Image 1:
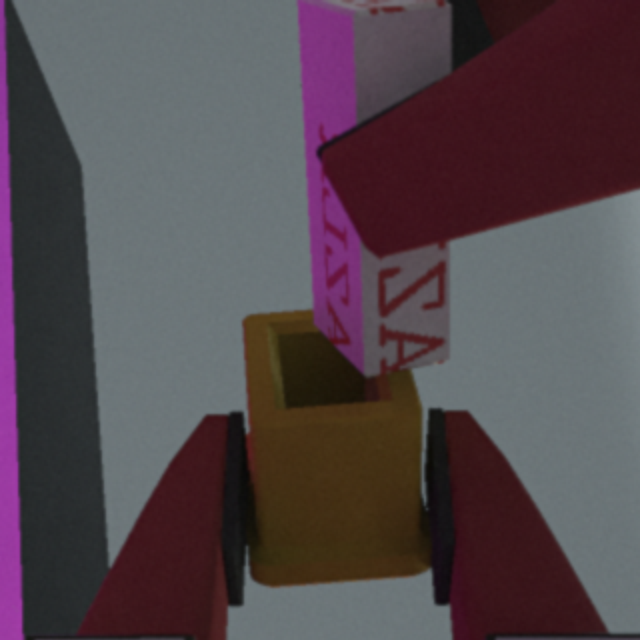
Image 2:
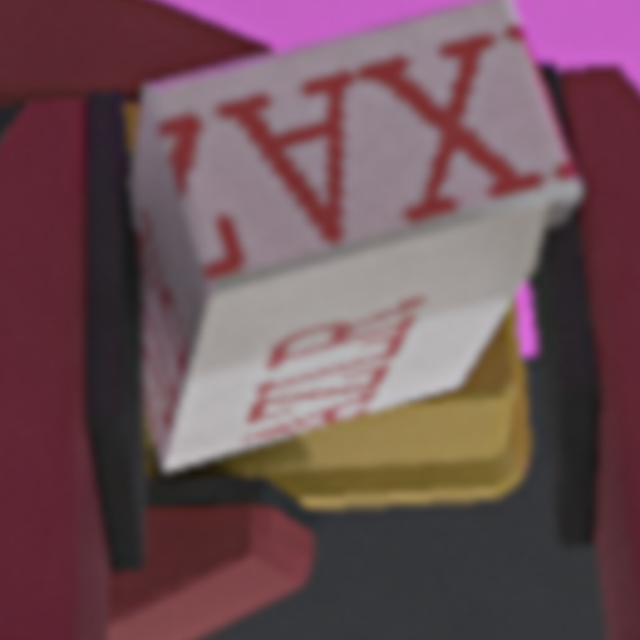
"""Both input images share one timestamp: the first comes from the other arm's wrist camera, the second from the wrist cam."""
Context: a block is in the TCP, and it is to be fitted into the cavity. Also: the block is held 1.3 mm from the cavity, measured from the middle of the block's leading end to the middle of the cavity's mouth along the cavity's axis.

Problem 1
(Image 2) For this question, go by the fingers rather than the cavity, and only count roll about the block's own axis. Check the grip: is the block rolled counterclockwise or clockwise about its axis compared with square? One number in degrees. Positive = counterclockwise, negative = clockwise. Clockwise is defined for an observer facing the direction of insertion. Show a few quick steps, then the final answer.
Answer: Across its tip, its midline runs from (146, 385) to (420, 308)
Square in the fingers, that would run from (140, 350) to (427, 342)
So it's rolled about 14° counterclockwise
Final answer: 14
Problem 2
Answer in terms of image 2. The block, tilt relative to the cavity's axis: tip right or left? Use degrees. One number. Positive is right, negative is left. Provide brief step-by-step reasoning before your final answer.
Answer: Tip at (284, 346)
30 mm back along its center line: (341, 195)
If it were straight, that would be at (264, 197)
The difference has a component of 77.0 px right
At about 20.36 px/mm, that's 77.0 / 20.36 = 3.8 mm
Its rear end leans asin(3.8 / 30) = 7° that way, so its tip points left
Final answer: -7
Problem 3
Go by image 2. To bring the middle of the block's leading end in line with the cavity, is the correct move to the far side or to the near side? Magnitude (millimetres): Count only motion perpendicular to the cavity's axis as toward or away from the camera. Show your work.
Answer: Image 2: tip at (284, 346), cavity at (277, 248)
Image 1: tip at (378, 344), cavity at (326, 359)
Let g be the gap along the axis, d the offset away from image 2's camera, and s the offset to the right in image 2
s ≈ -0.4 mm
In image 2 it looks -5.8 mm out along the axis: 0.28 g + 0.96 d = -5.8
In image 1 it looks 1.4 mm out along the axis: 0.87 g - 0.07 d + 0.49 s = 1.4
Solving: g = 1.3 mm, d = -6.4 mm
Final answer: far side, 6.4 mm
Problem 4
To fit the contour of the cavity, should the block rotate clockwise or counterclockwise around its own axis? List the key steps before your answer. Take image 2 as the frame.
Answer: Across its tip, its midline runs from (146, 385) to (420, 308)
Matched to the cavity, that would run from (140, 350) to (427, 342)
So it's rolled about 14° counterclockwise
Final answer: clockwise
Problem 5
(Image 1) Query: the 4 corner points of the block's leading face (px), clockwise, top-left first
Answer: (319, 328), (389, 316), (443, 363), (367, 377)
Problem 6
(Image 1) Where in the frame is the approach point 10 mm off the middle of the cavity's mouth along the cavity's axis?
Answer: (323, 284)
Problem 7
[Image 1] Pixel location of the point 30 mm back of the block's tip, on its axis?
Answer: (372, 88)
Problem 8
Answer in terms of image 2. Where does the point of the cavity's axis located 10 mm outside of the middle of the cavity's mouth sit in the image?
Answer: (271, 199)
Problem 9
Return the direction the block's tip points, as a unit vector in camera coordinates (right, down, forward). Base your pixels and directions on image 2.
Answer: [-0.06, 0.30, 0.95]
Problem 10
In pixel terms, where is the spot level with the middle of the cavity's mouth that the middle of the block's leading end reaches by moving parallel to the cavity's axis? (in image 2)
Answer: (285, 352)
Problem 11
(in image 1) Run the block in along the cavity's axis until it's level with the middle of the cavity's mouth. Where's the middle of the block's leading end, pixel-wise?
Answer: (378, 354)
